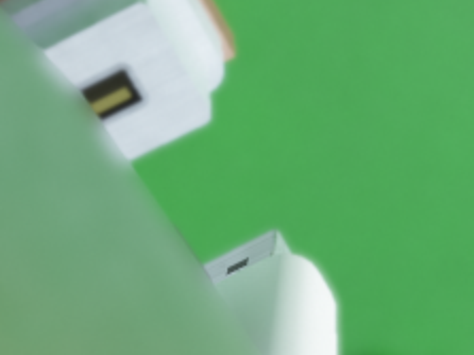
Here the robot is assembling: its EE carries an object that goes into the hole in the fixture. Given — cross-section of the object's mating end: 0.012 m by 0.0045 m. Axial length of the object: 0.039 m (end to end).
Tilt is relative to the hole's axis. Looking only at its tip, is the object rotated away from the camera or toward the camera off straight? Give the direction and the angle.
Away from the camera, 14°
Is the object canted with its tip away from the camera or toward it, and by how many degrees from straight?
Tip away from the camera, 14°
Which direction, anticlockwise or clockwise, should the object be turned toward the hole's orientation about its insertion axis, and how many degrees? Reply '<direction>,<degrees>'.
clockwise,2
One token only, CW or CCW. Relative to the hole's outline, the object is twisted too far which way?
CCW
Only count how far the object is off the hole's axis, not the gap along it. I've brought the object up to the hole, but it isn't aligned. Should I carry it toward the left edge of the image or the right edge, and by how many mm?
The left edge, 14.5 mm
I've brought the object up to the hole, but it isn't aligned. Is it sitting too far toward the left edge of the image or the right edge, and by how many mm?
The right edge, 14.5 mm
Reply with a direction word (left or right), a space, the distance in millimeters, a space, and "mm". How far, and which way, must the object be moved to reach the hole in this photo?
left 14.5 mm
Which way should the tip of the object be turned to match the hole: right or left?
Left
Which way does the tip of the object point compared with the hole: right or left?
Right
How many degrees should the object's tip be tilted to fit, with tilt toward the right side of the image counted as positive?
-8°
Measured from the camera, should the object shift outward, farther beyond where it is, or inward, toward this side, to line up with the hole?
Outward
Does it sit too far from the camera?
No.
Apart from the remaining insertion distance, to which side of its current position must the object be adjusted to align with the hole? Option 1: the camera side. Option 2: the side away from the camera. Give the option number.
2
